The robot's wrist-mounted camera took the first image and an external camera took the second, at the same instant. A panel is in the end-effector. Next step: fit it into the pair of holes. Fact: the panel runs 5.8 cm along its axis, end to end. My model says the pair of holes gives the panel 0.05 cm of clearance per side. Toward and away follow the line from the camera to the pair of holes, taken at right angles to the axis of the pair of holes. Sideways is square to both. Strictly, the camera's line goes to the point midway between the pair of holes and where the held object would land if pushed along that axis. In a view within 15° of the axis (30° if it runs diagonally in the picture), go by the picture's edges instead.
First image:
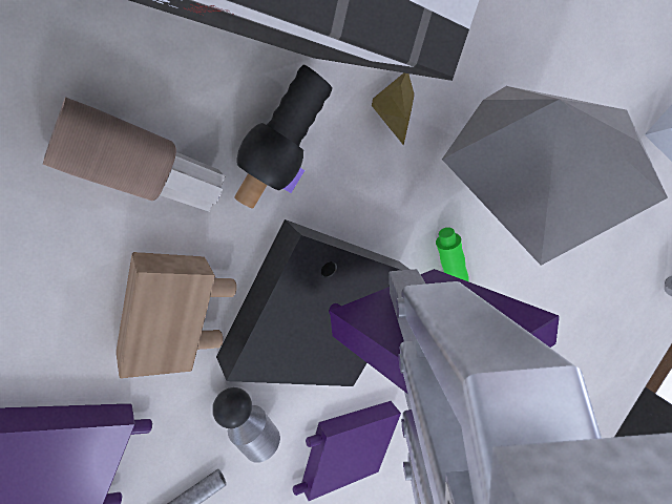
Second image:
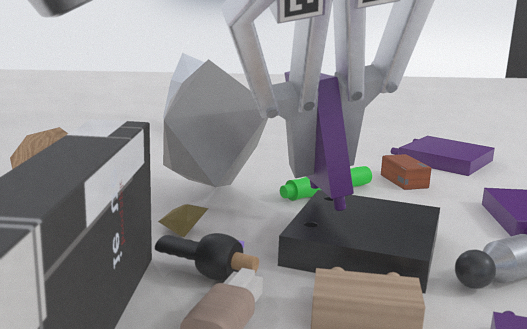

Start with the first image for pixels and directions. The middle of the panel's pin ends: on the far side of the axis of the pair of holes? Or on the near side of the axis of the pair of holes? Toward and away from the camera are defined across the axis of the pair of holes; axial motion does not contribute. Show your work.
The first image: leading end at (373, 293), pair of holes at (363, 280)
The second image: leading end at (327, 197), pair of holes at (321, 210)
Let g be the gap along the axis, d the offset away from the first image's camera, and s the offset downward in the first image
s ≈ 1.2 mm
In the first image it looks 6.1 mm out along the axis: 0.74 g + 0.68 d = 6.1
In the second image it looks 6.1 mm out along the axis: 0.94 g + 0.3 d - 0.18 s = 6.1
Solving: g = 5.9 mm, d = 2.5 mm
Answer: far side

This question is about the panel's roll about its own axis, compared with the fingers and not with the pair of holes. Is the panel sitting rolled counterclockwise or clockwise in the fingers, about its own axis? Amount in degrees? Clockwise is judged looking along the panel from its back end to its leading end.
0°

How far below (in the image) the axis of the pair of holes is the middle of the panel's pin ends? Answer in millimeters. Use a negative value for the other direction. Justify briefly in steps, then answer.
Leading end at (373, 293), pair of holes at (363, 280)
Gap along the axis ≈ 5.9 mm
Pushed straight in, it lands at (365, 285)
Its miss has a component of 3.1 px toward the bottom of the picture
Scale that way ≈ 2.52 px/mm
Offset = 3.1 / 2.52 = 1.2 mm
Answer: +1.2

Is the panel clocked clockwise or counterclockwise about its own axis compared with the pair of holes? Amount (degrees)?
counterclockwise, 32°

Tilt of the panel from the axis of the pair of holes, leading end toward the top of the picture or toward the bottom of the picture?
down
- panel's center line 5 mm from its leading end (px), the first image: (381, 297)
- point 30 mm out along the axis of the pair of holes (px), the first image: (412, 323)
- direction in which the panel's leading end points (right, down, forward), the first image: [-0.55, -0.24, 0.80]
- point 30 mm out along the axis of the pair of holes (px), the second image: (325, 148)
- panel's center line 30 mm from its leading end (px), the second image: (317, 135)
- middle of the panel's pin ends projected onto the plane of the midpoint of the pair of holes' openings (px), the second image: (326, 209)

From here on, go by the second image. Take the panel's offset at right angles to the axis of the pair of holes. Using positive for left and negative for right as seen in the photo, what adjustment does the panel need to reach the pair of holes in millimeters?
+2.4 mm
